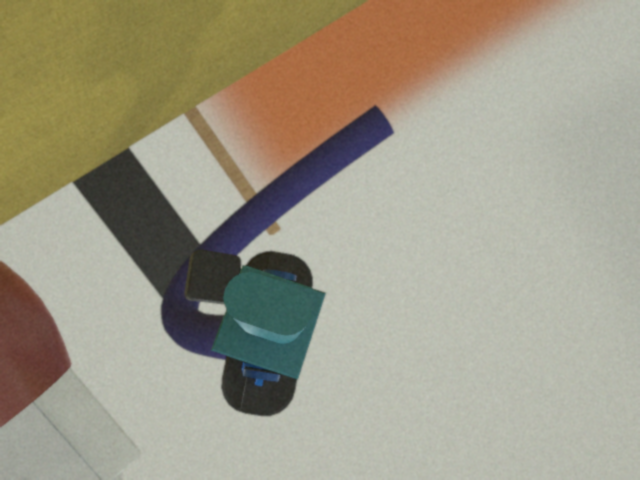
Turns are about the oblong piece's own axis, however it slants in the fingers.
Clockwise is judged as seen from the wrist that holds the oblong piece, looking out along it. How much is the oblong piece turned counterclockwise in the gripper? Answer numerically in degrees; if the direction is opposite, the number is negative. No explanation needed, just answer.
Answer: 9
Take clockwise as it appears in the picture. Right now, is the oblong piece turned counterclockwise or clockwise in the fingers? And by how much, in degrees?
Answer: clockwise, 9°
